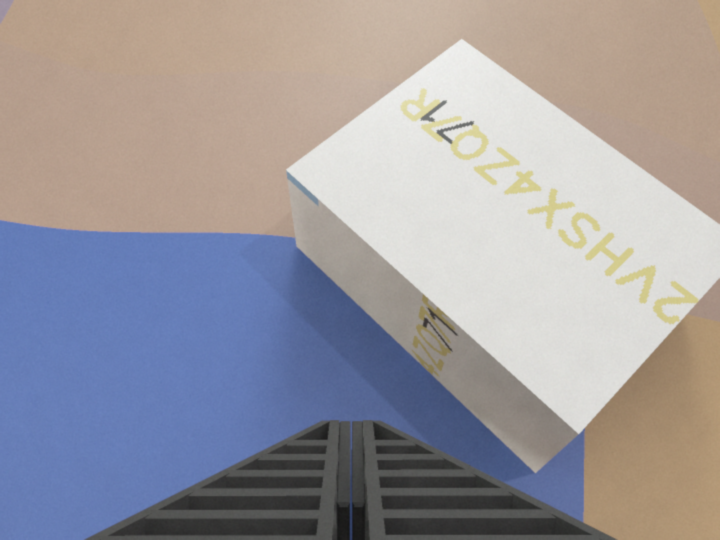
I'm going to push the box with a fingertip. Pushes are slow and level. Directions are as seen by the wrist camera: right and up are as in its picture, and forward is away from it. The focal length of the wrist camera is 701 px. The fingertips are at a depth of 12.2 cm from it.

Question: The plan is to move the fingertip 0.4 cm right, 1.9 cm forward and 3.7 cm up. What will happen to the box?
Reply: It slides, and turns clockwise by about 20° (seen from above).
